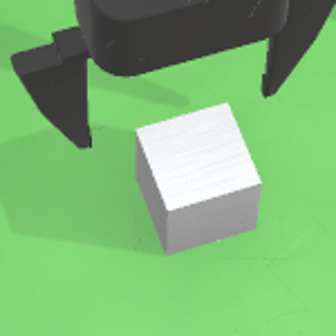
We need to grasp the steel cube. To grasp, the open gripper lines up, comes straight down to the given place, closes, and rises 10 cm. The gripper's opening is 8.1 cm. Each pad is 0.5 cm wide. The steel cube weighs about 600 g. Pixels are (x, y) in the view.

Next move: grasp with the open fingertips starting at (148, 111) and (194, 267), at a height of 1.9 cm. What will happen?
It's held firmly, and lifts cleanly.
